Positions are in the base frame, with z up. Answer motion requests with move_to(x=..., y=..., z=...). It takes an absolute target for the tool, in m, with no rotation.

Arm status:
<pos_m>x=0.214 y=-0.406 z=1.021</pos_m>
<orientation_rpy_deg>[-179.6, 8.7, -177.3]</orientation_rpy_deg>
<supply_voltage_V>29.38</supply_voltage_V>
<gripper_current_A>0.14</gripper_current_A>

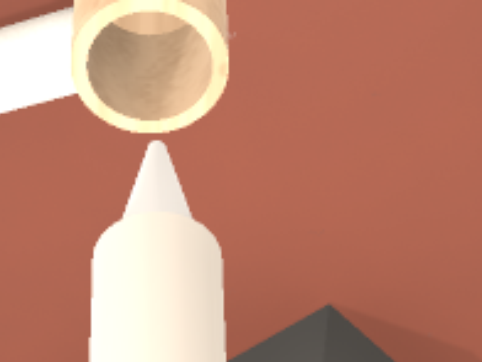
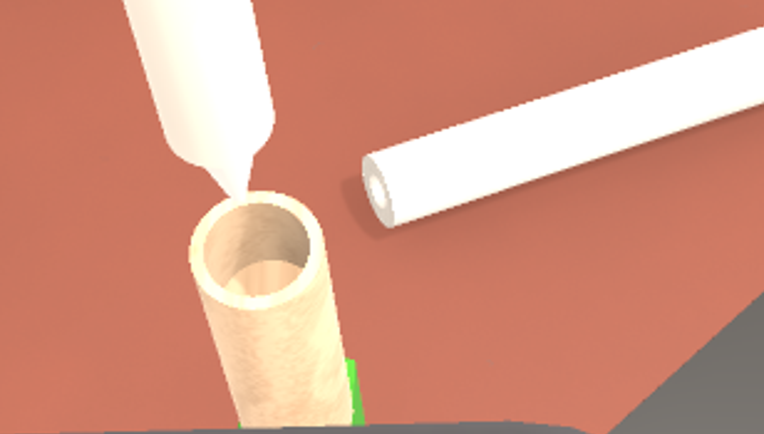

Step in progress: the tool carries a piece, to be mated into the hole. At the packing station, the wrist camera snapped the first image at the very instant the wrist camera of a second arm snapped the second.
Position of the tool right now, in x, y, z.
x=0.214 y=-0.406 z=1.021
